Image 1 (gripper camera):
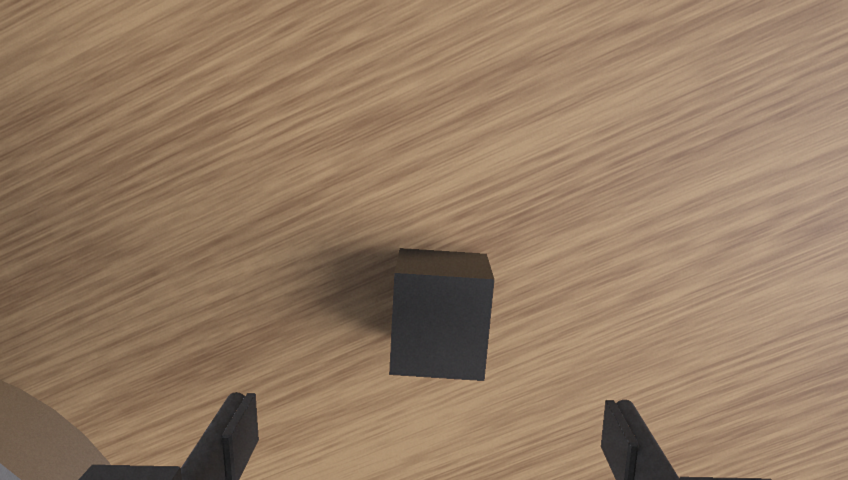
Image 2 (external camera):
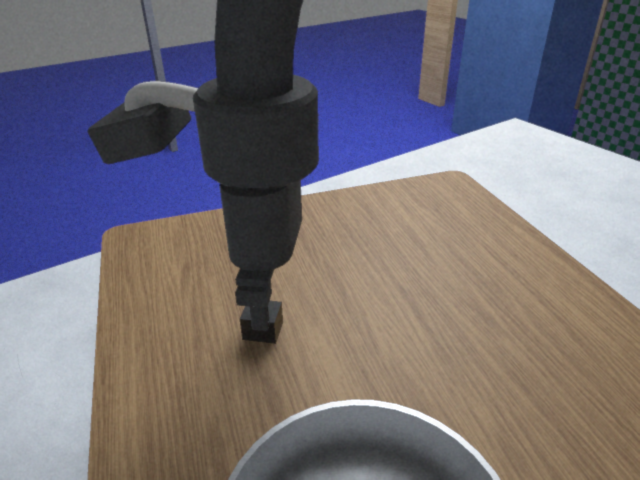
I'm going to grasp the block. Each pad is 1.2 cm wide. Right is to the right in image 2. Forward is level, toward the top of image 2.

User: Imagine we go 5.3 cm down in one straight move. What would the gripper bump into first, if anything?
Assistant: The table
